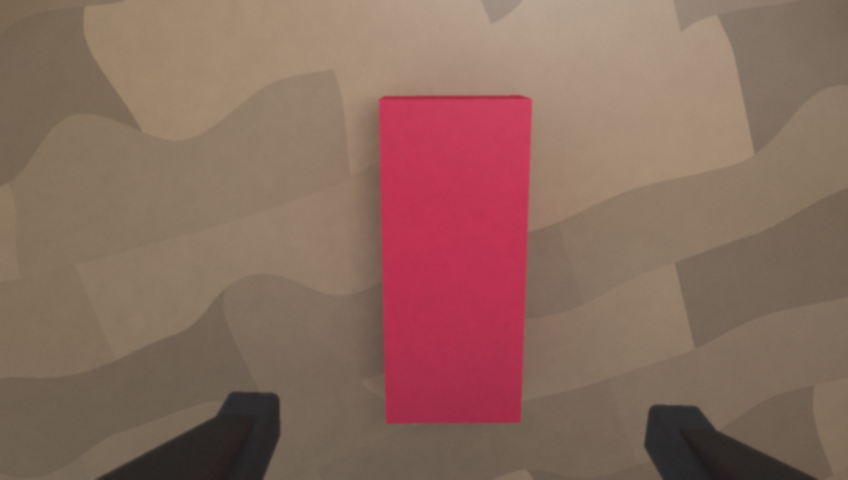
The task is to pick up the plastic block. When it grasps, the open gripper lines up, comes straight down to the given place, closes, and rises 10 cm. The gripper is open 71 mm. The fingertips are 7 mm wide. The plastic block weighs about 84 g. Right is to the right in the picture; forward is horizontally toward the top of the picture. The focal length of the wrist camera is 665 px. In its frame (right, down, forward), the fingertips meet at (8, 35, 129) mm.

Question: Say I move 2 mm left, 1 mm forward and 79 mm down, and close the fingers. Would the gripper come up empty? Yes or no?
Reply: No

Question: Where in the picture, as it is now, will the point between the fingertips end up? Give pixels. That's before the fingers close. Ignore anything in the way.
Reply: (442, 284)
